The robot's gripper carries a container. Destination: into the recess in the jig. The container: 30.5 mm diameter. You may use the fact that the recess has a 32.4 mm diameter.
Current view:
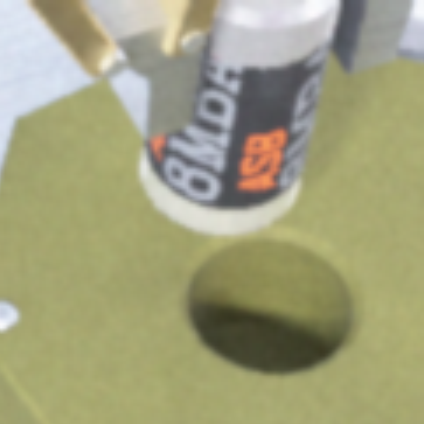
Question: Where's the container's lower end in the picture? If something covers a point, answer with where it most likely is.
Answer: (218, 178)
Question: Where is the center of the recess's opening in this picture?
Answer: (271, 299)
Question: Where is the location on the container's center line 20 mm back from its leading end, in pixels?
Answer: (232, 108)
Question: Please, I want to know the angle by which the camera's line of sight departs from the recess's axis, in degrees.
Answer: 38
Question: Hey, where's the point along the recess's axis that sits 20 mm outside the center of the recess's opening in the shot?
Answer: (286, 234)
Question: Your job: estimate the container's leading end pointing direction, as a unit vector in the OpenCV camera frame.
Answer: [-0.03, 0.48, 0.88]
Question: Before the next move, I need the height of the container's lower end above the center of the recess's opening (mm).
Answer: 18.2
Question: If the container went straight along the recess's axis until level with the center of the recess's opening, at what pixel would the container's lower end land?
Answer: (207, 237)
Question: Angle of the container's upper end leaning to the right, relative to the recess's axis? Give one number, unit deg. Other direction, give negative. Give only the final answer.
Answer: 0
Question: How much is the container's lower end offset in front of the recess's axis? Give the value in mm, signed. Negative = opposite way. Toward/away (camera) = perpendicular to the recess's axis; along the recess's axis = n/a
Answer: -11.8
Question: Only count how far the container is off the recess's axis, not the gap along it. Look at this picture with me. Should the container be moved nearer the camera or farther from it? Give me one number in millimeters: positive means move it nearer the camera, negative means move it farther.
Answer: +11.8 mm
